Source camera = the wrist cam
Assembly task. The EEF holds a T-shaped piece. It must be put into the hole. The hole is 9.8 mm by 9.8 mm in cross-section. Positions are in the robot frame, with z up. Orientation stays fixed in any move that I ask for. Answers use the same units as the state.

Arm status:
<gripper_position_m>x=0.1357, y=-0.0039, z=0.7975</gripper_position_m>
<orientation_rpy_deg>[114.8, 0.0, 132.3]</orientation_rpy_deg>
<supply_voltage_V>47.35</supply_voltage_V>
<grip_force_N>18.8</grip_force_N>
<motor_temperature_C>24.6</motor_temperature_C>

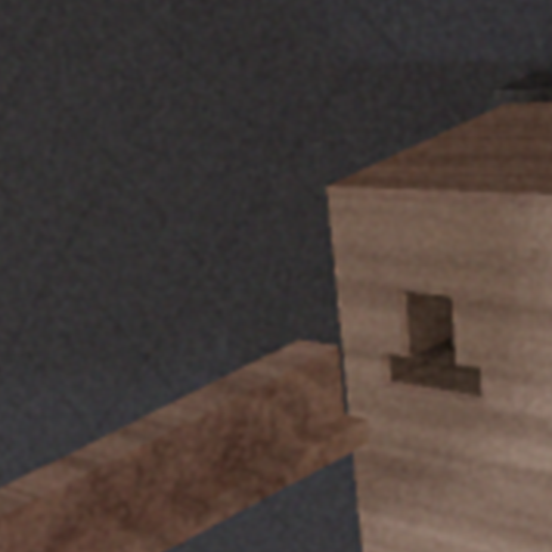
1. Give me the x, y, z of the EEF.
x=0.1357, y=-0.0039, z=0.7975
